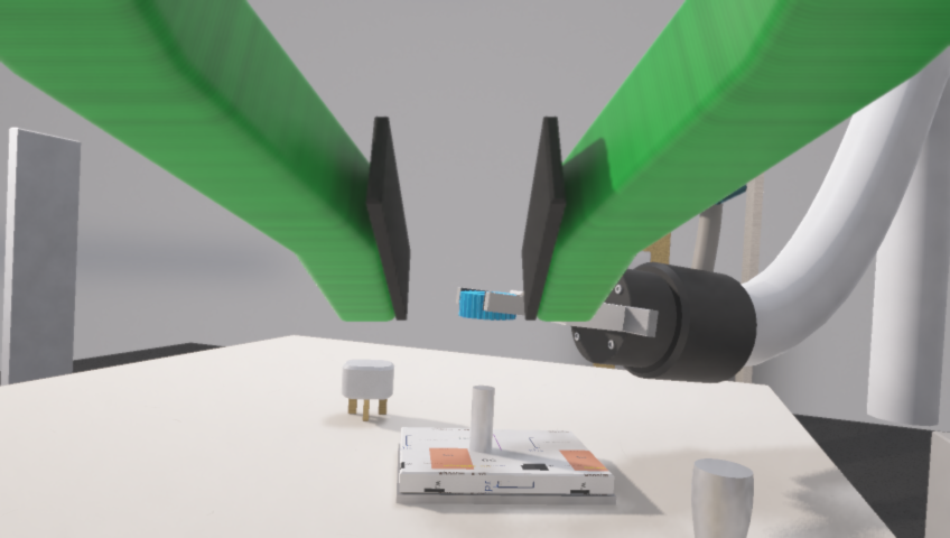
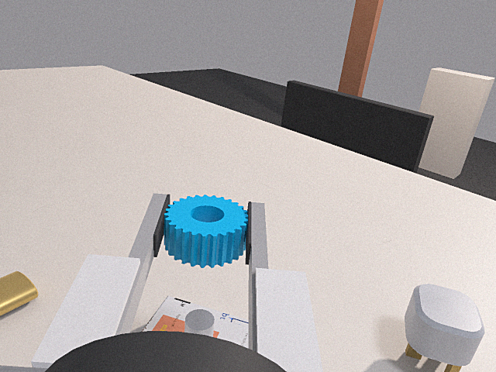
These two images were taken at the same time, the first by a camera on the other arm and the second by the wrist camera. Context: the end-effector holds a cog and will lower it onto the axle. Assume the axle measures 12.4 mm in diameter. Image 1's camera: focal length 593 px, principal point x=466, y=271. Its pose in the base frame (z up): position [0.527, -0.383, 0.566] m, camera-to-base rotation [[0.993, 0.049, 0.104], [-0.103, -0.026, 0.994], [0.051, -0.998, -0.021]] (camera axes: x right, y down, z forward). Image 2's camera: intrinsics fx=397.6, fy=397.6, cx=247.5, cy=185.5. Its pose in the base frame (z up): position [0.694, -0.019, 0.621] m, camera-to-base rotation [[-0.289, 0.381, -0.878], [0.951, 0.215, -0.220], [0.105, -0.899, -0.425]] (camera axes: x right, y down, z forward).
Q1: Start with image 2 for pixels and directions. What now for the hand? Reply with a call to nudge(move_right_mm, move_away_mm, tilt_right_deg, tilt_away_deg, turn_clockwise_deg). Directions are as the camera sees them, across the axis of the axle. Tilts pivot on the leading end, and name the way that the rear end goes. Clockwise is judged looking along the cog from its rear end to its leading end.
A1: nudge(-0.1, 0.0, 0, 0, 0)
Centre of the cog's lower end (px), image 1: x=487, y=317
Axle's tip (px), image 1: x=483, y=387
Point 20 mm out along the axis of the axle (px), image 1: x=485, y=351
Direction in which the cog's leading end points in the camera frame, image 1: [-0.05, 1.00, 0.03]
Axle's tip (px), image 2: x=199, y=319
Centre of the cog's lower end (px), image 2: x=205, y=243
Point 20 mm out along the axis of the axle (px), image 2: x=202, y=282
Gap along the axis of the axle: 38.6 mm
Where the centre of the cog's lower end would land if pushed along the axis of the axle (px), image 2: x=200, y=319
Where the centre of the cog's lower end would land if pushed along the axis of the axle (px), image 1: x=483, y=387
